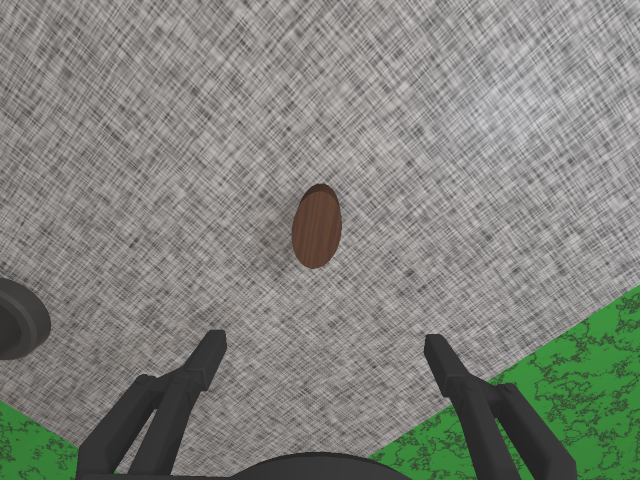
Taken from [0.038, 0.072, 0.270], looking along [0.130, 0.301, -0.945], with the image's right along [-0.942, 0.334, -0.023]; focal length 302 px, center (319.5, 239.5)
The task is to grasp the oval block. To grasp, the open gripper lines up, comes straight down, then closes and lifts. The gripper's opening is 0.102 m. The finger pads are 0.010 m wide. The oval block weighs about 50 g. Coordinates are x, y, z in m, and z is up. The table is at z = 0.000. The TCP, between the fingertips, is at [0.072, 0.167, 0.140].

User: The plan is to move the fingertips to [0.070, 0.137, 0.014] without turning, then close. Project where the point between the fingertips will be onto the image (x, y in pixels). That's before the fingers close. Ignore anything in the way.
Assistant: [317, 221]

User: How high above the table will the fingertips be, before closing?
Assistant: 0.014 m

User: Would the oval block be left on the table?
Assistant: No.

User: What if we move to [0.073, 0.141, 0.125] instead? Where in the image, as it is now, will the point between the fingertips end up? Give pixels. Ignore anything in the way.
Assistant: [308, 286]

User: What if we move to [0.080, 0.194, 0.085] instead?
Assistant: [328, 324]
